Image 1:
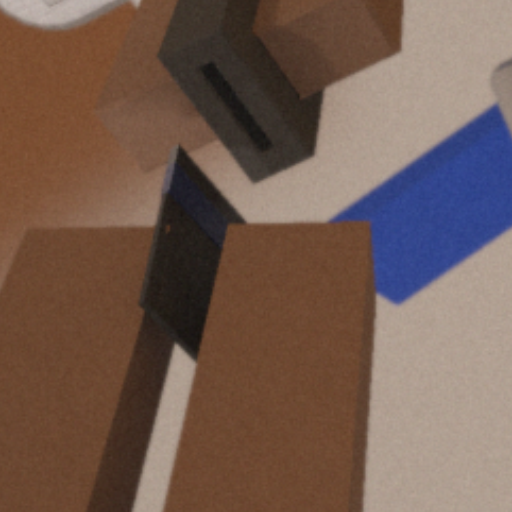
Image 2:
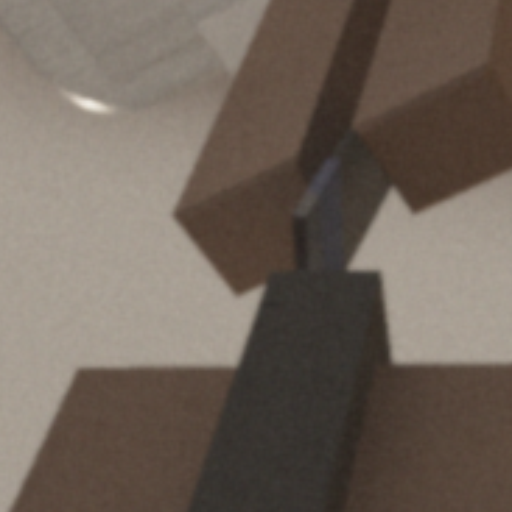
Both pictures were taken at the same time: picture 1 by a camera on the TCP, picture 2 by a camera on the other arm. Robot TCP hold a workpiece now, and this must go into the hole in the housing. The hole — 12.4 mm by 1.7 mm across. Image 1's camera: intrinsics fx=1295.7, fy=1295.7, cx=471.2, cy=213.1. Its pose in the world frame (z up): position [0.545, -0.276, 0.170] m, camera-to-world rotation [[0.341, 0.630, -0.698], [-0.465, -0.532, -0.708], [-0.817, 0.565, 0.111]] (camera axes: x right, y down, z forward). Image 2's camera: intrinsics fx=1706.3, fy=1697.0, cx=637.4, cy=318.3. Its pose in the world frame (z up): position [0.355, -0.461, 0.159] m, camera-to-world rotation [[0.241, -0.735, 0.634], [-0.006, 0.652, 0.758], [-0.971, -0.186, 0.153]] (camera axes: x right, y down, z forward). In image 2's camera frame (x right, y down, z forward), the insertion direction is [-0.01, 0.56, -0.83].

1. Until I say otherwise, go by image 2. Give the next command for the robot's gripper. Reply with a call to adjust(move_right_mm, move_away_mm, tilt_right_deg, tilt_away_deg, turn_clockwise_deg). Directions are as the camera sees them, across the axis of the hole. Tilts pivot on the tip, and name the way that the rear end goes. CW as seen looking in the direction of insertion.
adjust(4.9, 1.3, -7, 0, 4)
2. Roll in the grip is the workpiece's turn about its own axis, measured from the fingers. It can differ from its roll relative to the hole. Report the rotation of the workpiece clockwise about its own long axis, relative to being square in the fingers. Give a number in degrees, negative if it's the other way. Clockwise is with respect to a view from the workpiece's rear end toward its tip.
-31.2
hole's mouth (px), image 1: (237, 109)
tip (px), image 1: (209, 186)
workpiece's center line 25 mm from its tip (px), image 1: (189, 320)
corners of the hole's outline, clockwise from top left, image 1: (198, 69), (212, 62), (274, 148), (261, 154)
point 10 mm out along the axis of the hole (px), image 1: (224, 159)
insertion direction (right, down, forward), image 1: [-0.02, -0.58, 0.81]
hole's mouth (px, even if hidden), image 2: (341, 370)
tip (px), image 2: (302, 279)
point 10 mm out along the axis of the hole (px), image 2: (360, 298)
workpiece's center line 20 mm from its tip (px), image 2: (366, 168)
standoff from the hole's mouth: 8.5 mm
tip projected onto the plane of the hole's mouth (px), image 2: (283, 340)
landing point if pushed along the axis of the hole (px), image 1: (220, 144)
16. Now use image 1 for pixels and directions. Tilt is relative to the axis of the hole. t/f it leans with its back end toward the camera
true
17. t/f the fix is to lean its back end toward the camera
false
